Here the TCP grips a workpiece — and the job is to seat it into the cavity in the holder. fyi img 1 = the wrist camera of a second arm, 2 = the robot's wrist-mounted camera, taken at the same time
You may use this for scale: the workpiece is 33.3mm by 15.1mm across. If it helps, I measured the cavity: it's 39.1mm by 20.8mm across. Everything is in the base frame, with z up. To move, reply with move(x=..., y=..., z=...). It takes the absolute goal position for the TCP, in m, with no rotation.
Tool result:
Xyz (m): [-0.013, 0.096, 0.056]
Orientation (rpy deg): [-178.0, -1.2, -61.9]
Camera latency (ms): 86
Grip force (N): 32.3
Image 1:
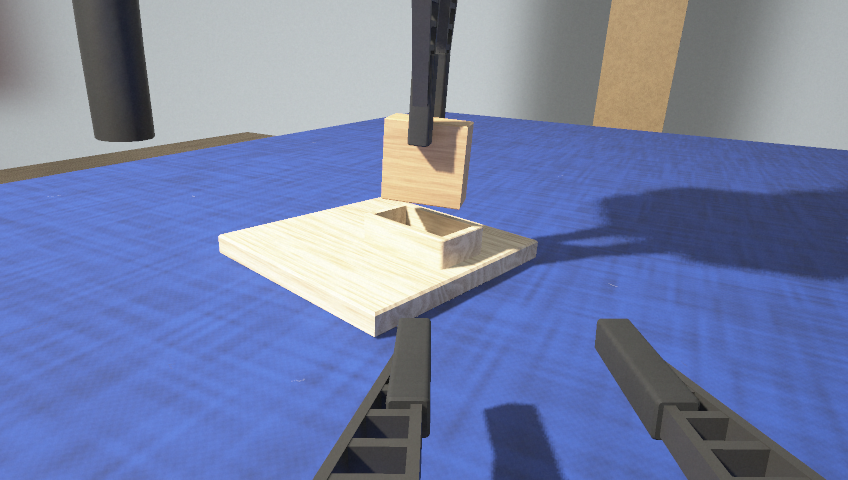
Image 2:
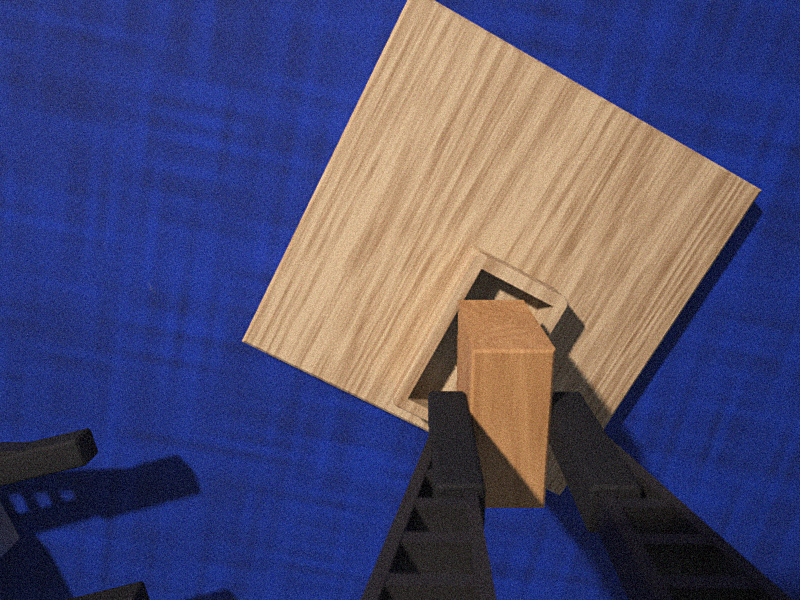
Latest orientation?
[-178.0, -1.2, -61.9]
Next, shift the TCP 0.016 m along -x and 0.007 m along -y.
move(x=-0.029, y=0.089, z=0.056)
